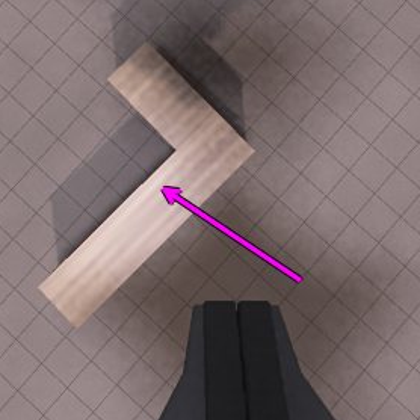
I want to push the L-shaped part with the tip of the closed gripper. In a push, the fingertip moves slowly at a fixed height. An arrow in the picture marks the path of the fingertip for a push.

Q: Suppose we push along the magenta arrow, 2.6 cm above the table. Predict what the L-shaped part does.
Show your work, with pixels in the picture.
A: The push goes from (299, 279) to (165, 189).
In the picture, it goes mostly left.
The center of mass is at (154, 178).
The push's line passes through the center of mass.
Pushing left, through the center of mass, slides it with almost no turn.
Answer: It slides along with almost no turn.
